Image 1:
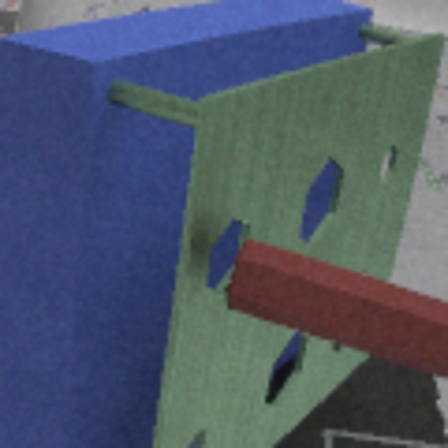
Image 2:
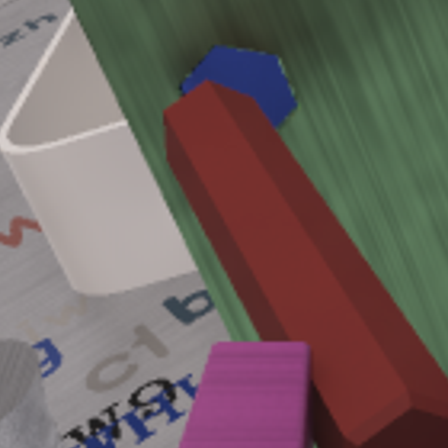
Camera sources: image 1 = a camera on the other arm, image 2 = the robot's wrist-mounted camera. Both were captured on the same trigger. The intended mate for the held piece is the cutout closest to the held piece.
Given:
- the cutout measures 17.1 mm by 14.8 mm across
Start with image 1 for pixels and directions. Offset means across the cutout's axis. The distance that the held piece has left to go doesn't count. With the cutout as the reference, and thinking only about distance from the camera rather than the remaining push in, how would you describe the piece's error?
Closer to the camera than the target
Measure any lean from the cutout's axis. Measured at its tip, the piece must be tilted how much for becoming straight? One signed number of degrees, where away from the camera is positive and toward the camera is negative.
+19°
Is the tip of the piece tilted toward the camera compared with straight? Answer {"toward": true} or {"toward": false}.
{"toward": true}
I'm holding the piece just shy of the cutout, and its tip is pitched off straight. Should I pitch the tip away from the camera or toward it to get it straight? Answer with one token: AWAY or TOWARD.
AWAY
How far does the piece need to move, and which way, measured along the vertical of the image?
3 mm toward the top
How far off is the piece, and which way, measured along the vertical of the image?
3 mm toward the bottom
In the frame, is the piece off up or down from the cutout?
down
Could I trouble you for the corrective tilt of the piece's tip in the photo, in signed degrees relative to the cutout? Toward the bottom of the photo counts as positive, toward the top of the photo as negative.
-5°
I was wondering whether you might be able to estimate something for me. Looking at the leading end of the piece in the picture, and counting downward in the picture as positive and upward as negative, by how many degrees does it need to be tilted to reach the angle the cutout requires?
-5°
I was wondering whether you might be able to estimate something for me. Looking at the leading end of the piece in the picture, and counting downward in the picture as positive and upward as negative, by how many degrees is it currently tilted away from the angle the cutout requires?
+5°
